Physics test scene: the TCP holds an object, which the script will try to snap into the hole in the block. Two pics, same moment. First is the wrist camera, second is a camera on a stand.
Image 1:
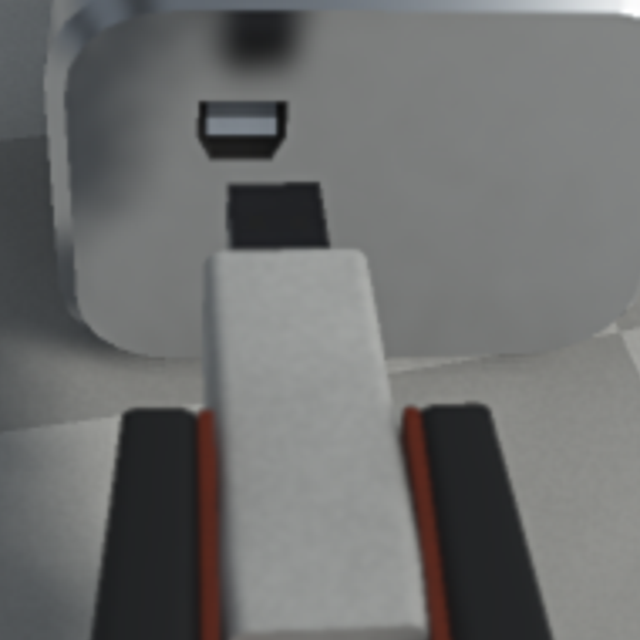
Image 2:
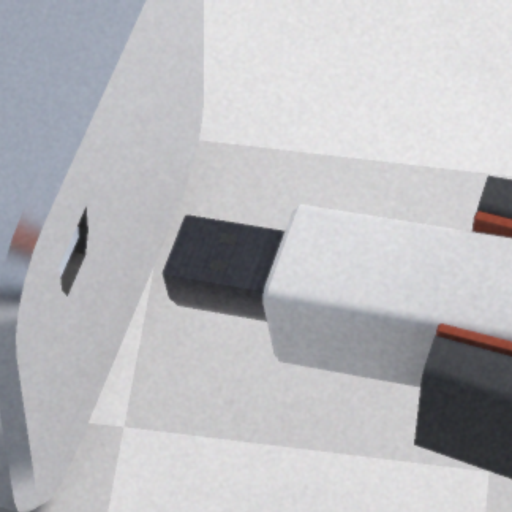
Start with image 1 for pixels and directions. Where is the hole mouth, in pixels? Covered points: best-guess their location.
(242, 131)
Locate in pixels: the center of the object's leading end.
(271, 214)
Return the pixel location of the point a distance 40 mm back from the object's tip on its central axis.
(312, 575)
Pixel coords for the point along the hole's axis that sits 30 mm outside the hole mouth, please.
(255, 393)
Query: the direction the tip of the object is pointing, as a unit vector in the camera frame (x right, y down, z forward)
[-0.02, -0.54, 0.84]
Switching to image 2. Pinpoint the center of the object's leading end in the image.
(178, 264)
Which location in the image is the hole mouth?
(74, 255)
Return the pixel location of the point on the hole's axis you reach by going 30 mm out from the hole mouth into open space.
(343, 331)
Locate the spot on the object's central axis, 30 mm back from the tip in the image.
(451, 311)
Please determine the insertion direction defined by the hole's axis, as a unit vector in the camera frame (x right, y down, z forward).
[-0.95, -0.27, 0.14]
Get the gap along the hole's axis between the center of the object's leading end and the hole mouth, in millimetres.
10.9 mm
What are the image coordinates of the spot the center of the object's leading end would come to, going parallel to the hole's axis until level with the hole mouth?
(81, 237)
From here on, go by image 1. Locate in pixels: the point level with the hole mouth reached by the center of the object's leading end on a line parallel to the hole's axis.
(265, 128)
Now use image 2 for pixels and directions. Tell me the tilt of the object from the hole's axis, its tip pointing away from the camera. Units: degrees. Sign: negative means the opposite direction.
+7
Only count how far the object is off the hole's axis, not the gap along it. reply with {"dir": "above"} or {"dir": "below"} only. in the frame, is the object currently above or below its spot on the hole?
{"dir": "above"}
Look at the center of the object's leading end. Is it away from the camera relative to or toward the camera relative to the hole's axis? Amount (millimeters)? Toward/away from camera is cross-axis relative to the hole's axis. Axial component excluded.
away, 0.8 mm
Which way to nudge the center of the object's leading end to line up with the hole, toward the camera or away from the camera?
toward
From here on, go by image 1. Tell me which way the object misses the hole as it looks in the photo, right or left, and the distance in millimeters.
Right, 2.2 millimeters
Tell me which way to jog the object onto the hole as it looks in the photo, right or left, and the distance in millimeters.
Left, 2.2 millimeters
